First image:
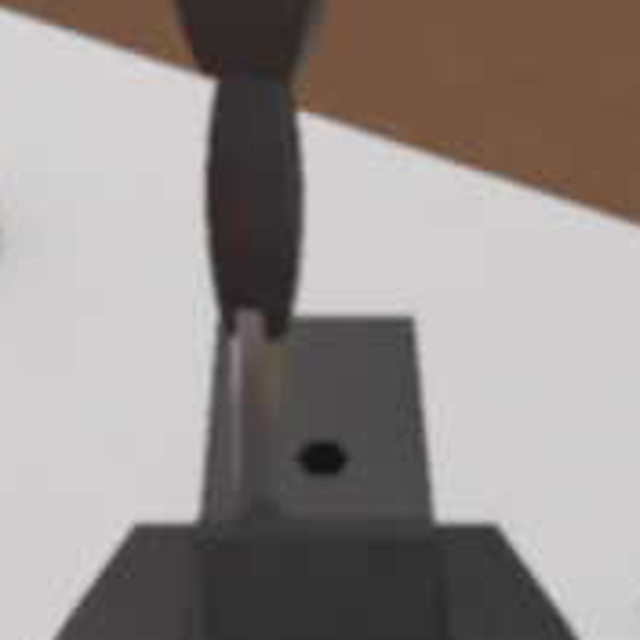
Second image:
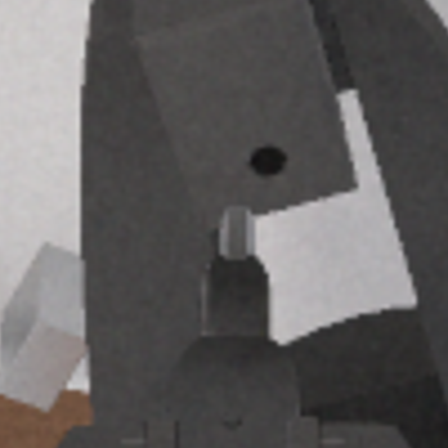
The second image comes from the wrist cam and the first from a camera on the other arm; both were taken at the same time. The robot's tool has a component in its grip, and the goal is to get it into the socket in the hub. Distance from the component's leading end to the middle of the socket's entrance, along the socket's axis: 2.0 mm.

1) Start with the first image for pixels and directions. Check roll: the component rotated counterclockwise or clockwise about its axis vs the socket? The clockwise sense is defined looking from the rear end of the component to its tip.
clockwise

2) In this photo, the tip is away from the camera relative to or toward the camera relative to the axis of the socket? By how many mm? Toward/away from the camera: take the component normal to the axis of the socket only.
toward, 4.6 mm

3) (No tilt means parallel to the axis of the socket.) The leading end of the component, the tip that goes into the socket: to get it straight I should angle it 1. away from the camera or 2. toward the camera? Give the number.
1

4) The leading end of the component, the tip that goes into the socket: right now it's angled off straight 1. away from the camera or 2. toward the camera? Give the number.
2
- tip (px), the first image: (258, 485)
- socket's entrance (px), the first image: (322, 458)
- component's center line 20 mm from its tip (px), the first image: (255, 238)
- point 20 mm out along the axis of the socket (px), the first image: (324, 254)
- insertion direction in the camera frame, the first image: [0.00, 0.84, 0.55]
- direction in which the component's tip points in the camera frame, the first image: [0.00, 0.94, 0.34]
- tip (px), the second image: (237, 219)
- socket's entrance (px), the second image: (268, 162)
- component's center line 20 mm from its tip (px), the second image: (236, 296)
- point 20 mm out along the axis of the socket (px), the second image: (283, 274)
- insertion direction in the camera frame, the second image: [-0.07, -0.42, 0.91]
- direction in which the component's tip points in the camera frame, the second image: [0.00, -0.20, 0.98]
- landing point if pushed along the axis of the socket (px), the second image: (236, 208)
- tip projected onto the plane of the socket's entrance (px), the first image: (259, 503)

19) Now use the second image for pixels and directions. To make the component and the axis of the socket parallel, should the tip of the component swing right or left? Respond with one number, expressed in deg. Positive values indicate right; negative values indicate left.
-2

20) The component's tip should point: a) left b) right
a

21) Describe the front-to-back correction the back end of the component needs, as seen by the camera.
Leaning away from the camera

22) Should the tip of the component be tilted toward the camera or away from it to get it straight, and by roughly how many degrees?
Toward the camera, 13°

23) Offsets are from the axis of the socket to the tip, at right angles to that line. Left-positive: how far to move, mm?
-3.9 mm
